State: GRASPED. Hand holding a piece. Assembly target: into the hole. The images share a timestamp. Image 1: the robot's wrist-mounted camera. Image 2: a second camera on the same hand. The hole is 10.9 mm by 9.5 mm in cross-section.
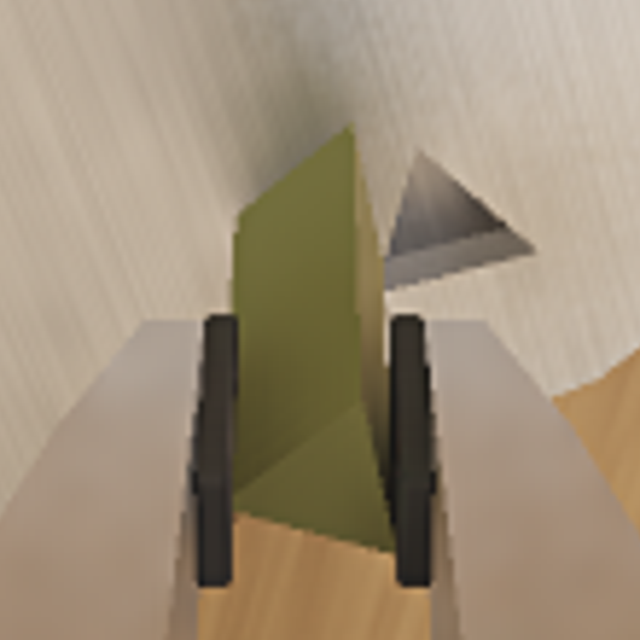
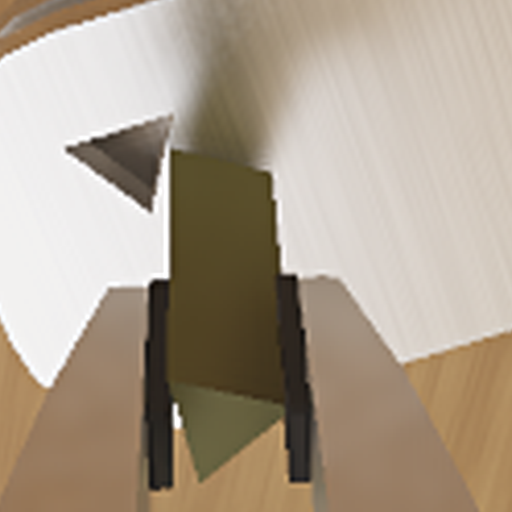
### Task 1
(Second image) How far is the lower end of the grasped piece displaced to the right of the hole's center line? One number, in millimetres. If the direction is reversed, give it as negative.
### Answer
+7.7
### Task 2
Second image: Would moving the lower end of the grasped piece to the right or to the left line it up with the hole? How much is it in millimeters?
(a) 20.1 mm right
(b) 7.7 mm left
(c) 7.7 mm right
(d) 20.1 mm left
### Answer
b
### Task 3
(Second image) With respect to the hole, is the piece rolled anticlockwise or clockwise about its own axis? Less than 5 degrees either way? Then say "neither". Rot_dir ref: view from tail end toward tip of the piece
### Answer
clockwise
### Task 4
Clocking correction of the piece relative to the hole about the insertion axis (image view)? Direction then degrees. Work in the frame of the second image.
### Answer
CCW 35 deg
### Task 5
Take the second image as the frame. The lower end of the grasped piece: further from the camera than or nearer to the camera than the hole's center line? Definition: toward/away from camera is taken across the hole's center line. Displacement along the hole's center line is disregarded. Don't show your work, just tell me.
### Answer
further
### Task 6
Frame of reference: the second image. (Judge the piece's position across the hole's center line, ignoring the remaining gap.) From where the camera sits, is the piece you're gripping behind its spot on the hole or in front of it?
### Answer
Behind
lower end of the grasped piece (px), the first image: (323, 199)
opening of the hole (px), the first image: (443, 232)
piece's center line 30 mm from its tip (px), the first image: (325, 469)
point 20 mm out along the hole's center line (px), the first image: (460, 401)
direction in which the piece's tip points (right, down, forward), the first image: [0.00, -0.52, 0.86]
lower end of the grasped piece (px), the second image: (213, 186)
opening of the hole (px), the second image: (128, 158)
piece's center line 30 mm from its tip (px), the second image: (220, 408)
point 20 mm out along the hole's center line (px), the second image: (121, 293)
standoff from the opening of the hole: 0.8 mm
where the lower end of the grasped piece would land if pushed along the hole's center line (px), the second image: (212, 181)
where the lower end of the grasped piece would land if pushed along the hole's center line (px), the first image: (323, 193)
